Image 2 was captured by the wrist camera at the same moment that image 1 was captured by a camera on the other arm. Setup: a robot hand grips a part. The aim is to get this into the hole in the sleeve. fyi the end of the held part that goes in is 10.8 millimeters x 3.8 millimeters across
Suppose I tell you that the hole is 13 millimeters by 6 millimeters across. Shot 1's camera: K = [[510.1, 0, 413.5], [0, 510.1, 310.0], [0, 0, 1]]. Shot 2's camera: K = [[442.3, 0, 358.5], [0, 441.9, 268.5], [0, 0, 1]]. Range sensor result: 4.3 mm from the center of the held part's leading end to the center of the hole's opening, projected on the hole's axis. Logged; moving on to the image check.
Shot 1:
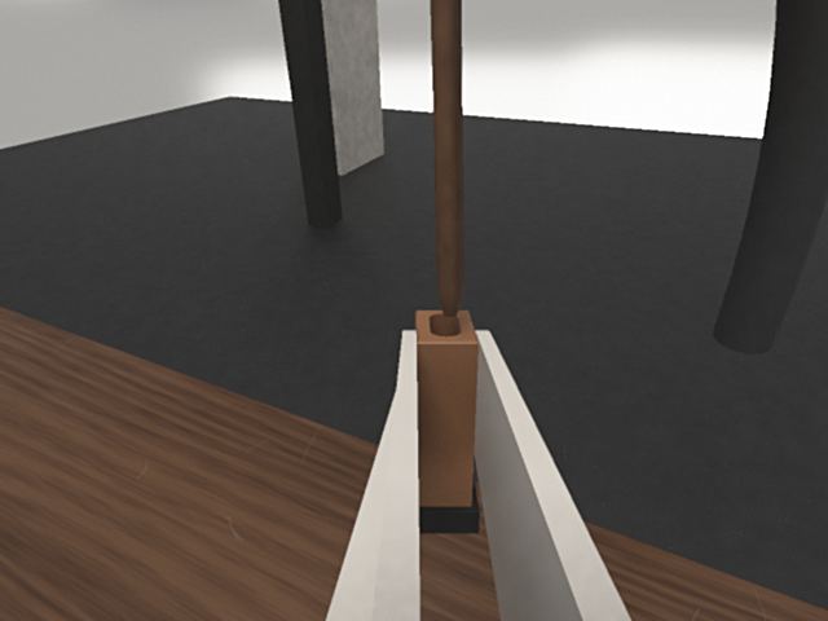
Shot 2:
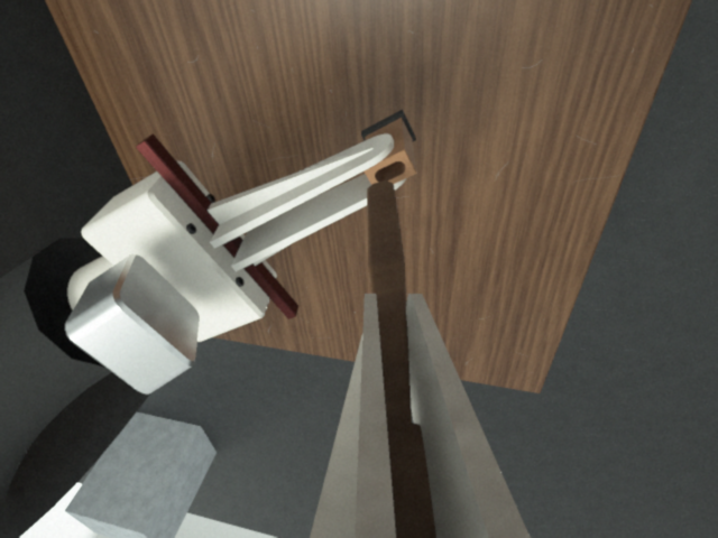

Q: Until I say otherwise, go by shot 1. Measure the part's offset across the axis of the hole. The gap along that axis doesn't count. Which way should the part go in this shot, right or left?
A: It should go left.
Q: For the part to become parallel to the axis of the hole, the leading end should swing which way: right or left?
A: Left
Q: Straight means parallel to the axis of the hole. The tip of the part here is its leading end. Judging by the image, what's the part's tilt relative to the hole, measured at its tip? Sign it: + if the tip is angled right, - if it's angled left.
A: 2°
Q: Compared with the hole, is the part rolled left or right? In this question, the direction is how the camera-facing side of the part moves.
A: Left
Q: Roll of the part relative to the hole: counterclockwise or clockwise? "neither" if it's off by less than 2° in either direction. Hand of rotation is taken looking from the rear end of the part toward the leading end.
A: Clockwise
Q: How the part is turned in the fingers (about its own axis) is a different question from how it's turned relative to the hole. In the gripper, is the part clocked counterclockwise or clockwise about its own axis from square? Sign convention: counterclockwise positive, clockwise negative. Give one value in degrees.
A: 14
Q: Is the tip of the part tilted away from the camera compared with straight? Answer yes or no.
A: no
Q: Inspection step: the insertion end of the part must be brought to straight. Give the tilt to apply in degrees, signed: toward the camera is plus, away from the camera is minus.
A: -3°
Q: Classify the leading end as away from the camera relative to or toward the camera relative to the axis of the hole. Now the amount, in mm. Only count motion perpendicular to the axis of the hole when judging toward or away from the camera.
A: Toward, 4.9 mm
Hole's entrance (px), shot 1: [444, 324]
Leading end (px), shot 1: [452, 312]
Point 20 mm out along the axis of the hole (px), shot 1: [446, 222]
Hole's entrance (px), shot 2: [390, 172]
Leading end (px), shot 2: [380, 184]
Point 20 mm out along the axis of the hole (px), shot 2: [391, 196]
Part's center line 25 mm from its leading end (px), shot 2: [382, 213]
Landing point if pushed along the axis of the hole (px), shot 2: [380, 179]
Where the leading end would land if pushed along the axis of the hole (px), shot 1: [451, 333]
